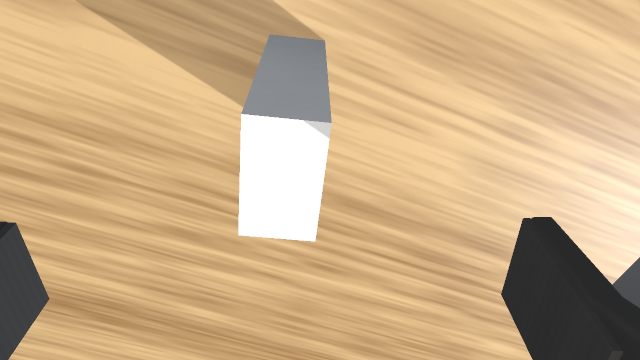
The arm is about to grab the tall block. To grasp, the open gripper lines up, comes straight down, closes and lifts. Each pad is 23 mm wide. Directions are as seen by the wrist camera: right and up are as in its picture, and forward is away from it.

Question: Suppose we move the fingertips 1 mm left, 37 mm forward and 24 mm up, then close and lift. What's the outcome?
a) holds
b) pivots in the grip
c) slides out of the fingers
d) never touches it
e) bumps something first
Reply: a

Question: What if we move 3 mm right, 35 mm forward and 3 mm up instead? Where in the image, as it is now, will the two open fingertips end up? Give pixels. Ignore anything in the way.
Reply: (116, 232) and (473, 229)

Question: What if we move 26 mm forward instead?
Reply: (89, 245) and (471, 242)

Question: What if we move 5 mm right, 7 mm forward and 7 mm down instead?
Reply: (72, 285) and (516, 281)

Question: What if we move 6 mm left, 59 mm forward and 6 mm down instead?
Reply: (123, 249) and (426, 246)
